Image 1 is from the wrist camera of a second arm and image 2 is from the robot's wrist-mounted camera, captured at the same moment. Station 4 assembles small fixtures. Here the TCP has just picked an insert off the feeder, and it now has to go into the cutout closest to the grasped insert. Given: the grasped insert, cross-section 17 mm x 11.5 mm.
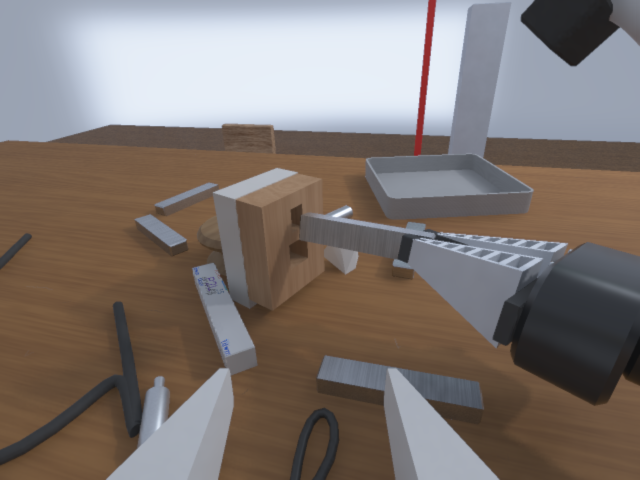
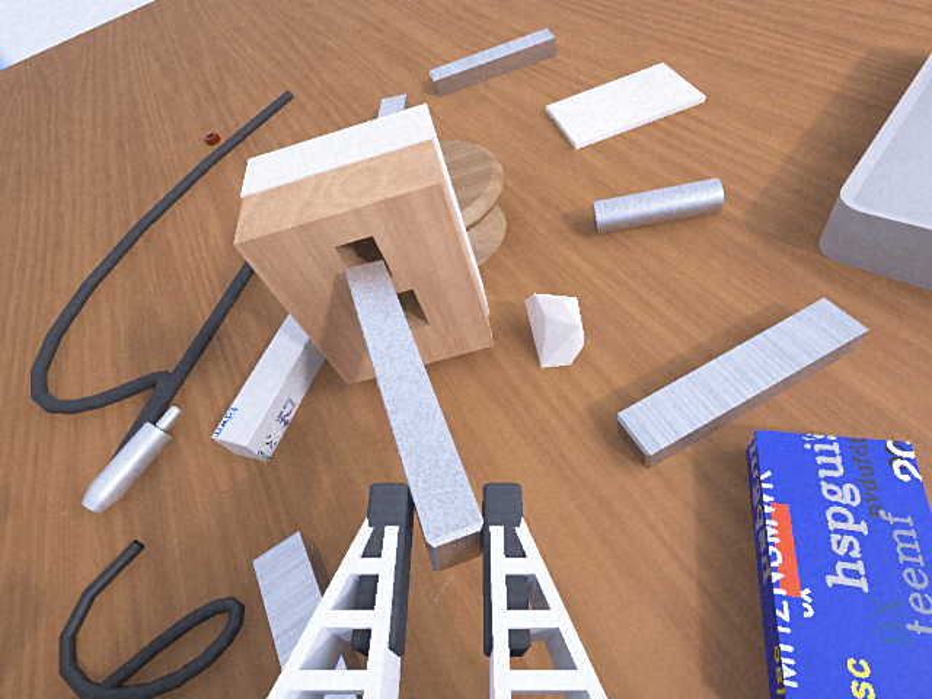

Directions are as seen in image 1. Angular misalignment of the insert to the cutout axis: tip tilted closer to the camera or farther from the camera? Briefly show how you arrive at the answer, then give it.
If it were straight, the insert would be seen about 55° from end-on
It's seen about 65° from end-on
Its rear end leans 65 - 55 = 10° farther from the camera, so its tip points closer to the camera
Final answer: Closer
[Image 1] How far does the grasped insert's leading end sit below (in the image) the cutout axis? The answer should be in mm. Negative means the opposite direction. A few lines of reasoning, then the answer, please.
Tip at (302, 225), cutout at (297, 218)
Gap along the axis ≈ 5.4 mm
Pushed straight in, it lands at (296, 223)
Its miss has a component of 5.3 px down in the image
Scale that way ≈ 1.47 px/mm
Offset = 5.3 / 1.47 = 3.6 mm
Final answer: 3.6
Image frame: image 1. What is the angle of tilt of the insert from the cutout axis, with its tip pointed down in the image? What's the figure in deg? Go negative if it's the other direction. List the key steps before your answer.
Tip at (302, 225)
50 mm back along its center line: (374, 238)
If it were straight, that would be at (367, 245)
The difference has a component of 8.5 px up in the image
At about 1.64 px/mm, that's 8.5 / 1.64 = 5.2 mm
Its rear end leans asin(5.2 / 50) = 6° that way, so its tip points down in the image
Final answer: 6
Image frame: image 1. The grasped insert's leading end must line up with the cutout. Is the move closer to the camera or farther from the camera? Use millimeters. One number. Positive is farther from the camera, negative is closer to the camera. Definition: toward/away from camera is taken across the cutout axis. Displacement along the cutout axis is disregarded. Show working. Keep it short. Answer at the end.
Image 1: tip at (302, 225), cutout at (297, 218)
Image 2: tip at (368, 283), cutout at (365, 262)
Let g be the gap along the axis, d the offset away from image 1's camera, and s the offset downward in image 1
s ≈ 3.6 mm
In image 1 it looks 5.1 mm out along the axis: 0.8 g + 0.59 d - 0.01 s = 5.1
In image 2 it looks 0.6 mm across the axis (right is positive): 0.98 d - 0.18 s = 0.6
Solving: g = 5.5 mm, d = 1.3 mm
Final answer: -1.3
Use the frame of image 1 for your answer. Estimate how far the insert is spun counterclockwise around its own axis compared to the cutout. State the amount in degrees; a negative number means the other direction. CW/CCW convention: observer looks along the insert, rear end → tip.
-13
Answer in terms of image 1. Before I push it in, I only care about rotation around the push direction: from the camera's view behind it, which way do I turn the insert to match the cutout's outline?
Counterclockwise
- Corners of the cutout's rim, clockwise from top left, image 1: (290, 209), (301, 203), (303, 226), (292, 233)
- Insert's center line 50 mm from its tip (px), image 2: (411, 412)
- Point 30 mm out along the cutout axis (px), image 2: (367, 337)
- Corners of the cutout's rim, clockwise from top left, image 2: (334, 247), (372, 235), (393, 276), (358, 286)
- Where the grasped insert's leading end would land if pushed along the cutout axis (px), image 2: (367, 271)
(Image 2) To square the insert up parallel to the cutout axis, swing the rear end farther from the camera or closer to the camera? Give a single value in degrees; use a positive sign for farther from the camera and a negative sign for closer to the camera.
4
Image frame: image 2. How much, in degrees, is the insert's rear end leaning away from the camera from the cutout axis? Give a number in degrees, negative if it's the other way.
-4
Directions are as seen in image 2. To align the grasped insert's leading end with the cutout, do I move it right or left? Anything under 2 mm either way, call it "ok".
ok
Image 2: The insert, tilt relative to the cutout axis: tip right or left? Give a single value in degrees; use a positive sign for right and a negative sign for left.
-11
